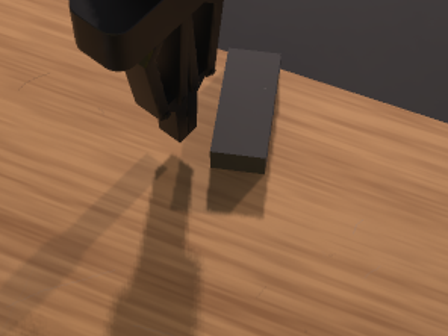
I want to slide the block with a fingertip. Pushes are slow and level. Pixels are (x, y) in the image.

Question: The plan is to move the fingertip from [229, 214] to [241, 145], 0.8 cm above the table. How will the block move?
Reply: It slides along with almost no turn.

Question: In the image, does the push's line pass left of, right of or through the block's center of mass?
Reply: Through it

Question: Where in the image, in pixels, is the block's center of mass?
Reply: [246, 109]

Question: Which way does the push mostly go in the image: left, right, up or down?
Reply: up
